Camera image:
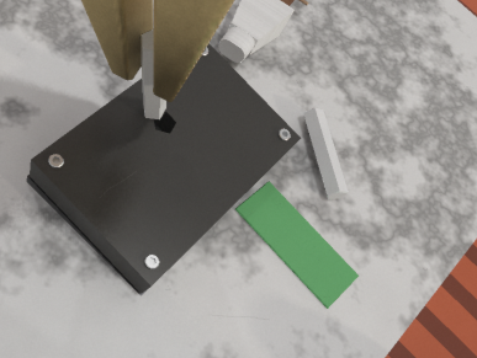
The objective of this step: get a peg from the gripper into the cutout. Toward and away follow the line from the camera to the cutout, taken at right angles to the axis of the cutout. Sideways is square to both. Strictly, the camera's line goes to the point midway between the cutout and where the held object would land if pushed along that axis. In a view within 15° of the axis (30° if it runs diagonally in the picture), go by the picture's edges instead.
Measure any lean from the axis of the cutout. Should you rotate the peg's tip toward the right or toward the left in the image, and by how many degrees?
Toward the left, 12.8°

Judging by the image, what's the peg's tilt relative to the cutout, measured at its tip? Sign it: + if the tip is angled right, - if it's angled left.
12.8°

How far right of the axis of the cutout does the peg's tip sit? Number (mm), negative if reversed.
-5.1

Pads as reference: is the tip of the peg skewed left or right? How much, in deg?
0.0 deg

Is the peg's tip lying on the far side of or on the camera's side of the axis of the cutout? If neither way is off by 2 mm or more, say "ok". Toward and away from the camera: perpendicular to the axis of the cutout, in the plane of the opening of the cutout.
ok

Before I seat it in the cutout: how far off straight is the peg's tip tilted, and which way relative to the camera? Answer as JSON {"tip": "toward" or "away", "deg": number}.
{"tip": "away", "deg": 10.5}

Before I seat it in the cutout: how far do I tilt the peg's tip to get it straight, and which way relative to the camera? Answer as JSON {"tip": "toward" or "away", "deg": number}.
{"tip": "toward", "deg": 10.5}
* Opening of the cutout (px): (164, 122)
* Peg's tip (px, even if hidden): (154, 110)
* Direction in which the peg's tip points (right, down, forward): [0.02, 0.23, 0.97]
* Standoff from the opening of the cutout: 1.0 mm
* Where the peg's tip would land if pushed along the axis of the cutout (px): (153, 112)
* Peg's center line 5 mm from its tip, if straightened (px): (158, 102)
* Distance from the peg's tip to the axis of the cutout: 5.3 mm
